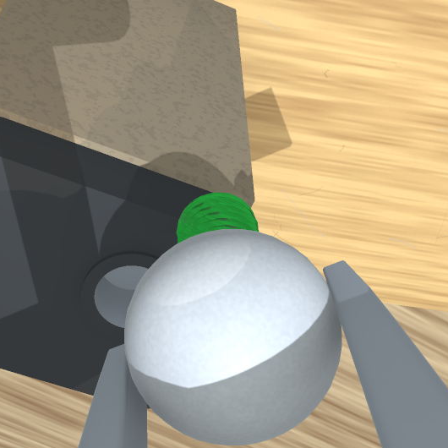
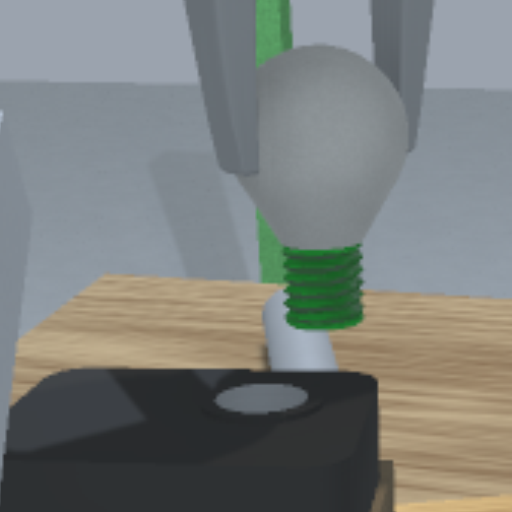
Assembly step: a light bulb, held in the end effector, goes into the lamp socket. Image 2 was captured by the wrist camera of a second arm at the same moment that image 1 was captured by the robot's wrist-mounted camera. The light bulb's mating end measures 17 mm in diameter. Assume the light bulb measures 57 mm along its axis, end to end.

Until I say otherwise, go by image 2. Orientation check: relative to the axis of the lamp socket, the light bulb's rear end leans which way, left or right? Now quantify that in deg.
0°
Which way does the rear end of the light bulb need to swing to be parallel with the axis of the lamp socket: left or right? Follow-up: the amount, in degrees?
0°
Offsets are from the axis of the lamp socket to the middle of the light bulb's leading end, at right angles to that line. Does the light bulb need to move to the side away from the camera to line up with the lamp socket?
No
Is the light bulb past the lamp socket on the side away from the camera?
Yes
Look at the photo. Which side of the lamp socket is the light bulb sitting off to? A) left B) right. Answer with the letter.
B
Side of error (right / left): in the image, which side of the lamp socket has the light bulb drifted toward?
Right
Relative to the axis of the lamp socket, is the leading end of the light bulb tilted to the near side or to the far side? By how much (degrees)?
0°
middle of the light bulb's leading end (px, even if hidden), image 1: (216, 226)
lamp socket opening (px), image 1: (132, 298)
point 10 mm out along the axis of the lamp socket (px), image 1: (131, 323)
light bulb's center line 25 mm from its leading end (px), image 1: (225, 293)
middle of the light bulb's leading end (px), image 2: (324, 321)
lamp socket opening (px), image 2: (261, 397)
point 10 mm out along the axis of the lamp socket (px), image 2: (259, 347)
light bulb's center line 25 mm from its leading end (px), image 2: (320, 202)
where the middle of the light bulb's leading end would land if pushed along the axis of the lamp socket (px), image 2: (326, 356)
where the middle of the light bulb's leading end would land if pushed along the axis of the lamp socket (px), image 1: (214, 209)
